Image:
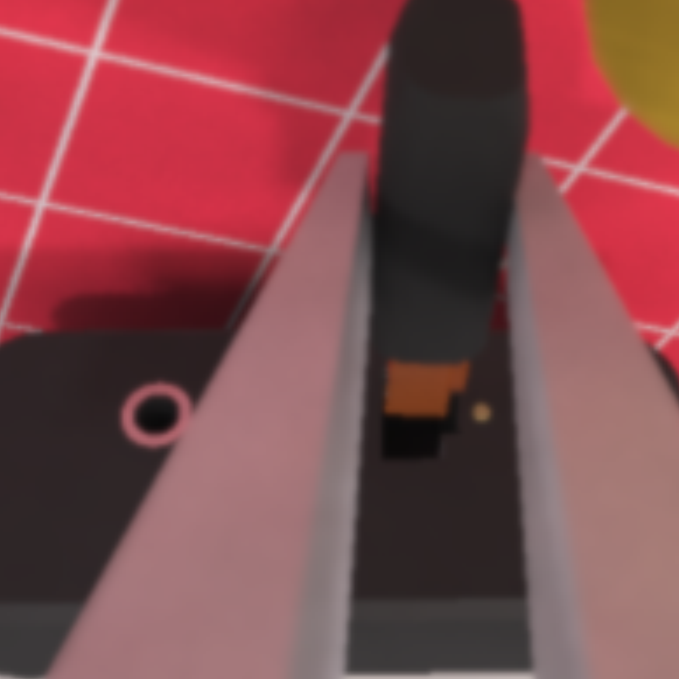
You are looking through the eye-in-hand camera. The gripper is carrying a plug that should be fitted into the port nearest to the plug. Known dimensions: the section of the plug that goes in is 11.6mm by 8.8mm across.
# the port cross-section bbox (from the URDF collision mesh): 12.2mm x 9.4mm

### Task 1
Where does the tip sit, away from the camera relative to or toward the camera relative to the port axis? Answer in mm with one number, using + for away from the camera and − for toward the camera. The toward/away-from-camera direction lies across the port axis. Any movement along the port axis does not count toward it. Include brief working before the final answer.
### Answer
Tip at (415, 370), port at (411, 413)
Gap along the axis ≈ 15.1 mm
Pushed straight in, it lands at (411, 433)
Its miss has a component of 19.4 px toward the camera
Scale that way ≈ 7.39 px/mm
Offset = 19.4 / 7.39 = 2.6 mm
So: -2.6
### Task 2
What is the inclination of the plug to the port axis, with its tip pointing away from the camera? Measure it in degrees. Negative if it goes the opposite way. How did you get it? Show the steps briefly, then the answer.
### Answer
Tip at (415, 370)
50 mm back along its center line: (459, 76)
If it were straight, that would be at (433, 84)
The difference has a component of 10.6 px away from the camera
At about 8.47 px/mm, that's 10.6 / 8.47 = 1.3 mm
Its tail end leans asin(1.3 / 50) = 1° that way, so its tip points toward the camera
So: -1
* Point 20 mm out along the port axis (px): (417, 327)
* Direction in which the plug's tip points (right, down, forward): [-0.09, 0.67, 0.74]
